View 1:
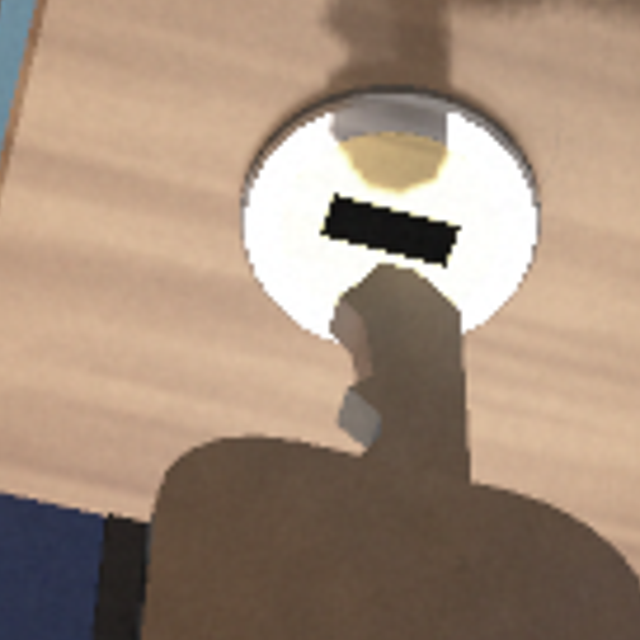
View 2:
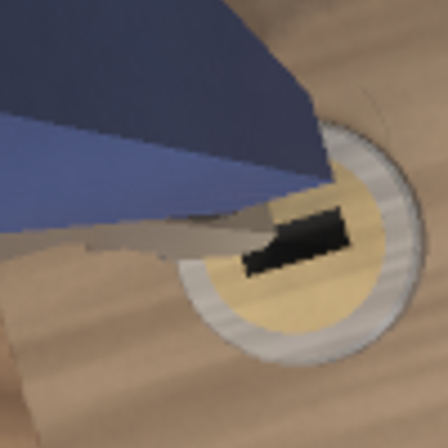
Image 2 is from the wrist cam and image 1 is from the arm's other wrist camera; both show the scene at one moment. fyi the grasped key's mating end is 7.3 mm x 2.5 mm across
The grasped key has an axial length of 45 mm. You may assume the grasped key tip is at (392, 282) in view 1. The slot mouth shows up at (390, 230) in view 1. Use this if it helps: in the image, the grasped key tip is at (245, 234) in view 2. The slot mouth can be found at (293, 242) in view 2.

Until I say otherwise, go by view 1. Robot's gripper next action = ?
It's lined up and straight, so push it straight in.
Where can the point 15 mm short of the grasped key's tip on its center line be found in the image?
(394, 434)
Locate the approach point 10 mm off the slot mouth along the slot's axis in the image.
(391, 323)
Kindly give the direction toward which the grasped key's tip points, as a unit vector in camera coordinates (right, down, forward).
[0.00, -0.58, 0.81]
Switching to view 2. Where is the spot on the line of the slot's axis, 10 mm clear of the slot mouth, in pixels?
(214, 235)
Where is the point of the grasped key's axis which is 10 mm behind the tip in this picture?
(158, 226)
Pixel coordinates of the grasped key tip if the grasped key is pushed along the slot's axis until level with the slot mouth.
(292, 239)
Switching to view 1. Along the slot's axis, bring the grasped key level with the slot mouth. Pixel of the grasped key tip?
(391, 227)
